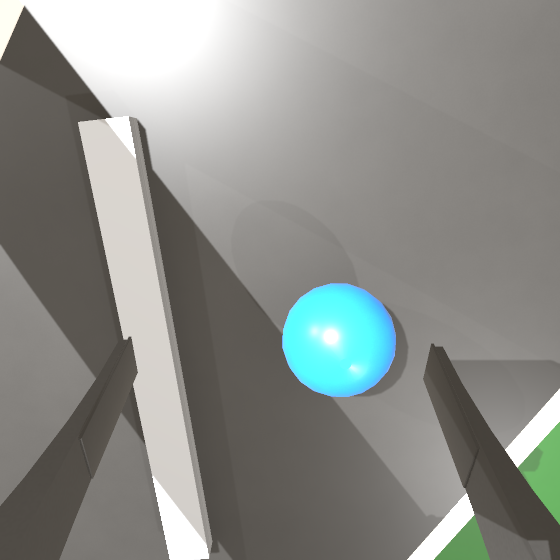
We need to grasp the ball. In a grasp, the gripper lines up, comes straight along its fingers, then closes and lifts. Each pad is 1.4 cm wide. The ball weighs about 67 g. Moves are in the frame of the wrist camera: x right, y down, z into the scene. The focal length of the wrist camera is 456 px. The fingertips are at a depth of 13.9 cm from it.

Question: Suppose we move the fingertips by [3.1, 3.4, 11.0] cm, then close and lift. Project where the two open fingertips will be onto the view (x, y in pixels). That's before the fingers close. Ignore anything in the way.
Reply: [254, 383] and [418, 387]

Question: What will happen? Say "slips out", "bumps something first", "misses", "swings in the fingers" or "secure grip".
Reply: slips out

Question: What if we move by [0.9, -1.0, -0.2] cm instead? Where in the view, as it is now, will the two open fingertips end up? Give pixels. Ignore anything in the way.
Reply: [161, 322] and [457, 328]

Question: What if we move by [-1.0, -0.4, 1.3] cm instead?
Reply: [118, 336] and [384, 342]

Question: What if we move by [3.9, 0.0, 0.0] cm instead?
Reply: [261, 354] and [553, 361]

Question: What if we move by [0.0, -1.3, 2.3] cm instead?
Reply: [155, 308] and [406, 314]

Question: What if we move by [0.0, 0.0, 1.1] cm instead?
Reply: [145, 349] and [416, 355]
